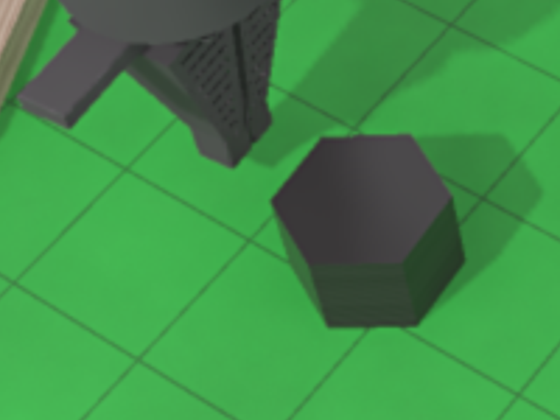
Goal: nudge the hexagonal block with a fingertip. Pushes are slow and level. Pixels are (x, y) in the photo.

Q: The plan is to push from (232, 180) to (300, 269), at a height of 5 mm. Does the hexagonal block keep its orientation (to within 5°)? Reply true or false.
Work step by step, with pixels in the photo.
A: In the photo, it goes mostly down.
The center of mass is at (369, 231). Projected to the push's height, it's at (375, 253).
The push's line passes left of the center of mass.
Pushing down, left of the center of mass, turns it counterclockwise.
Answer: false
